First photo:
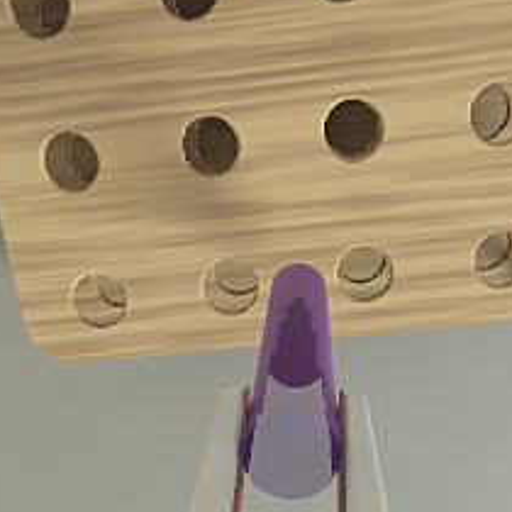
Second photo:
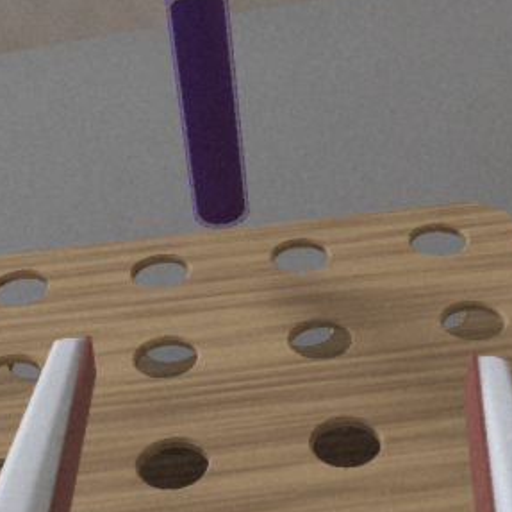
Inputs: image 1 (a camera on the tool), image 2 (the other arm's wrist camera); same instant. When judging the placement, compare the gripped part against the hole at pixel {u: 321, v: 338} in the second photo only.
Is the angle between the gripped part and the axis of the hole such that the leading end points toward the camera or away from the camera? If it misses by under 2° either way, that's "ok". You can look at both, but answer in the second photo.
ok
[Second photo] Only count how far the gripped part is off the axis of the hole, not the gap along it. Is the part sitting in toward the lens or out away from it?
out
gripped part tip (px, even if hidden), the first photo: [298, 290]
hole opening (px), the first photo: [209, 146]
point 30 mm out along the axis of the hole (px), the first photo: [192, 154]
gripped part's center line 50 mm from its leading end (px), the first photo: [296, 352]
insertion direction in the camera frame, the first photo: [0.03, -0.37, 0.93]
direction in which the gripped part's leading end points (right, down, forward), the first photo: [0.02, -0.39, 0.92]
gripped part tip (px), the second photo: [221, 216]
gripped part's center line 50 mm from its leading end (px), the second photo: [198, 21]
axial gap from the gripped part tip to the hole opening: 14.5 mm
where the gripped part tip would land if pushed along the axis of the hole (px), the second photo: [226, 264]
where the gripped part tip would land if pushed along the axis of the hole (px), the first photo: [300, 278]
